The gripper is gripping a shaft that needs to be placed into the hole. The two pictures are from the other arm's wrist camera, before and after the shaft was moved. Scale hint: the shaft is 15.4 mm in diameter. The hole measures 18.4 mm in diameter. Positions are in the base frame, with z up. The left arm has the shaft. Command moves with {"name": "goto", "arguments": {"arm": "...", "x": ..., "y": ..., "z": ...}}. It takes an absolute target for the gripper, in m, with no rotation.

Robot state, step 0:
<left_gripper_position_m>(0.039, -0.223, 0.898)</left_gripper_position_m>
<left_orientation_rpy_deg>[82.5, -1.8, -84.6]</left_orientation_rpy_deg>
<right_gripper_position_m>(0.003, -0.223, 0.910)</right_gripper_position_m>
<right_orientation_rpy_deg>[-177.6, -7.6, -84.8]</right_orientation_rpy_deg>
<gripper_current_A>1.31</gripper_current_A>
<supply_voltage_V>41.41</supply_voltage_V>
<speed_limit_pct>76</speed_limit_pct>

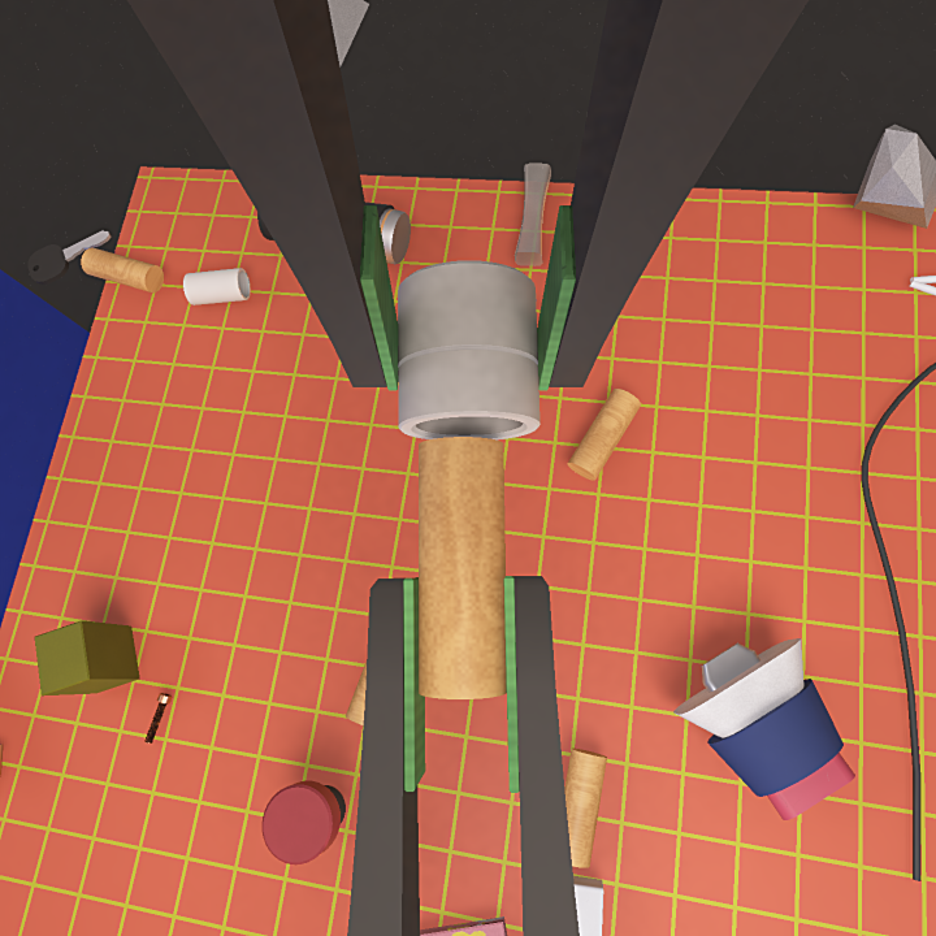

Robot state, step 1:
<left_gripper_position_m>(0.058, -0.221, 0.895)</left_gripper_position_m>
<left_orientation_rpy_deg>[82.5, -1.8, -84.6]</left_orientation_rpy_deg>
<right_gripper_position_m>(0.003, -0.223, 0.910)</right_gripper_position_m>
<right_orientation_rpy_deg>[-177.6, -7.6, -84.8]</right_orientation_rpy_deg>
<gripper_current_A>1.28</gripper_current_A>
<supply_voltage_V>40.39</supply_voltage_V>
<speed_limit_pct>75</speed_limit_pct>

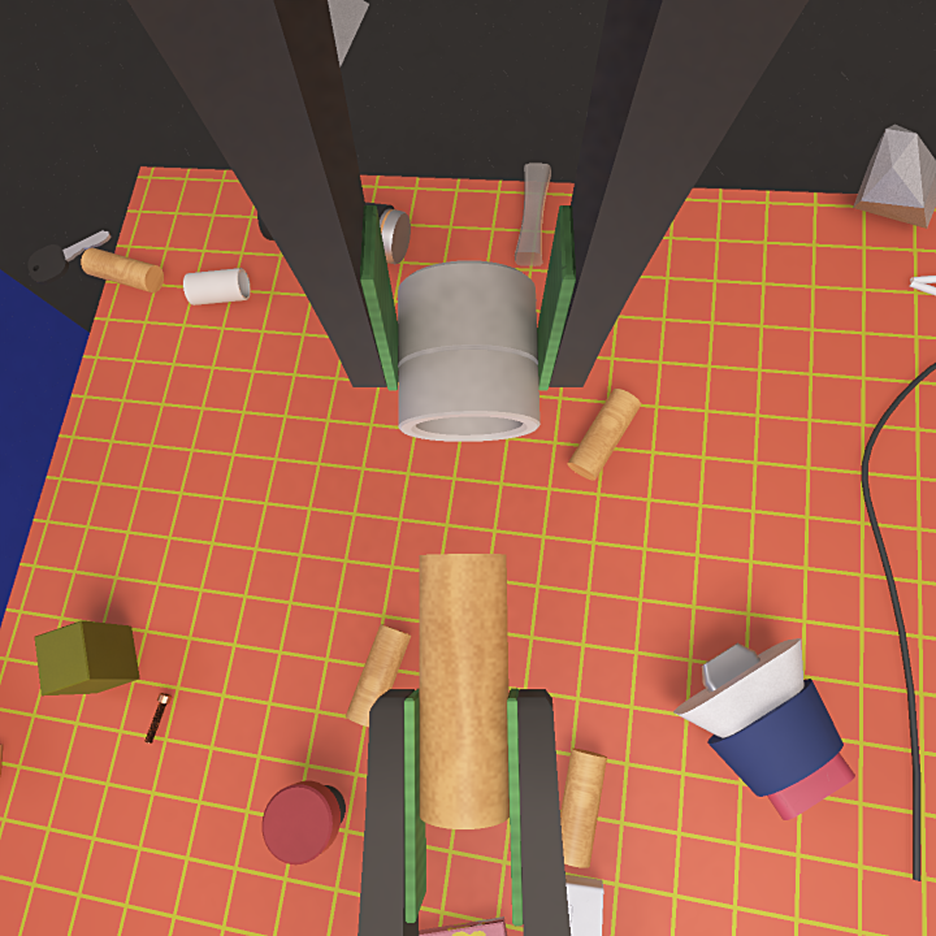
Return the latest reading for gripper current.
1.28 A

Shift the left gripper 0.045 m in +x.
{"name": "goto", "arguments": {"arm": "left", "x": 0.103, "y": -0.221, "z": 0.895}}
